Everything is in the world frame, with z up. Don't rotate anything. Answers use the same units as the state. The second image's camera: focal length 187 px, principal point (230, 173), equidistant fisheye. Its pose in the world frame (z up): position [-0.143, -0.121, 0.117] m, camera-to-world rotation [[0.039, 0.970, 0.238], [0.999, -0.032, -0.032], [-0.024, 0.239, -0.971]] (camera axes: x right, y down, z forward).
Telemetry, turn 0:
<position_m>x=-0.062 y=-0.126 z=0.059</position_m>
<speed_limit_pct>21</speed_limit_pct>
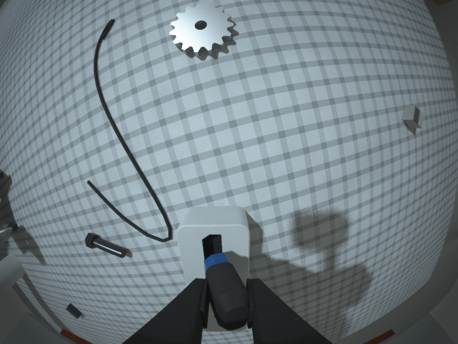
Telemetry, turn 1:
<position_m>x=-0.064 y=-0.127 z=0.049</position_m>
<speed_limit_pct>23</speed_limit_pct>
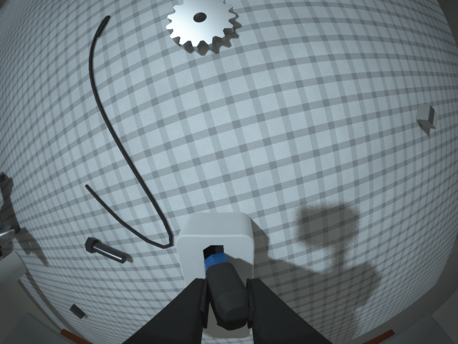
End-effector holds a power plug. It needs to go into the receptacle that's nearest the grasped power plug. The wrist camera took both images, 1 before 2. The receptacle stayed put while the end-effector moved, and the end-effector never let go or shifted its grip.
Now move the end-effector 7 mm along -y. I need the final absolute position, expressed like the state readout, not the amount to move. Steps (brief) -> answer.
Now at x=-0.064 y=-0.127 z=0.049
Move by x=0.000 y=-0.007 z=0.000
x: -0.064 + 0.000 = -0.064
y: -0.127 - 0.007 = -0.134
z: 0.049 + 0.000 = 0.049
=> x=-0.064 y=-0.134 z=0.049
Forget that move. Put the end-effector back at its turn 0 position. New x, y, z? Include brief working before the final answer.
Now at x=-0.064 y=-0.127 z=0.049
Move by x=0.002 y=0.001 z=0.010
x: -0.064 + 0.002 = -0.062
y: -0.127 + 0.001 = -0.126
z: 0.049 + 0.010 = 0.059
=> x=-0.062 y=-0.126 z=0.059
